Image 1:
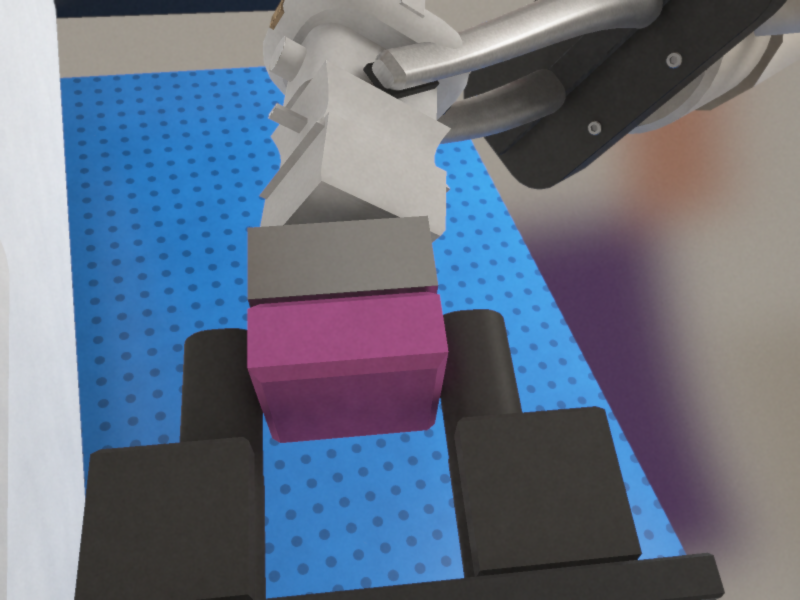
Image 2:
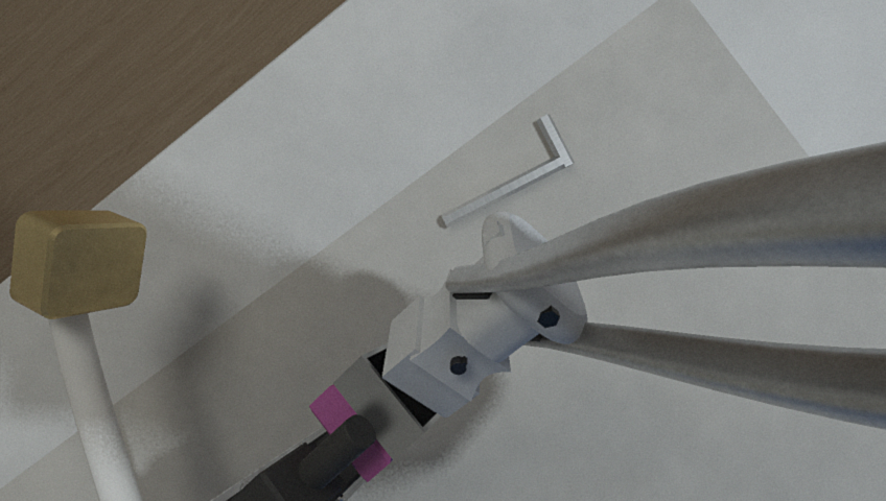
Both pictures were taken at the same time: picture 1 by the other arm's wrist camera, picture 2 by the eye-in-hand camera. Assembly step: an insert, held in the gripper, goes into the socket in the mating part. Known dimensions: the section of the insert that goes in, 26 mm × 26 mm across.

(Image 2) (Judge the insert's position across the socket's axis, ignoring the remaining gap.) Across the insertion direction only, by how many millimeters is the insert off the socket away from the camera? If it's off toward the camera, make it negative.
-1 mm
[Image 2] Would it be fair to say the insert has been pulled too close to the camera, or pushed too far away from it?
pulled
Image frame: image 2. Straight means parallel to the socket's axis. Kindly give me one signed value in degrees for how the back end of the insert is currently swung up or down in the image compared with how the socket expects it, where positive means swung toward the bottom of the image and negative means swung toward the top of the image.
+3°
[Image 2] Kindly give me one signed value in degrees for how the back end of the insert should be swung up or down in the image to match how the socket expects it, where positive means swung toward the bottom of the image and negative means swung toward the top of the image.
-3°
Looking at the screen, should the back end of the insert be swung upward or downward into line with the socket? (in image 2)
upward
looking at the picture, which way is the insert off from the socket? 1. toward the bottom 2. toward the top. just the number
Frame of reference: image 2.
2
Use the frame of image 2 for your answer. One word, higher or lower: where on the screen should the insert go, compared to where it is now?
lower
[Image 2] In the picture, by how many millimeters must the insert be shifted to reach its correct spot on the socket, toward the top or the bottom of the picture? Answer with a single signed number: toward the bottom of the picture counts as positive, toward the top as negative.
+2 mm
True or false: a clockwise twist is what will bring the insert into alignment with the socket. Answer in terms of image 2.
True
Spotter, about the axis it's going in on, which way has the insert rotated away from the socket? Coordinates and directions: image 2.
Counterclockwise
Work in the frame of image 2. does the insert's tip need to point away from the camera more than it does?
no
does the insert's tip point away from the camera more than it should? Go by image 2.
yes
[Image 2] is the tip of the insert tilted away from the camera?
yes
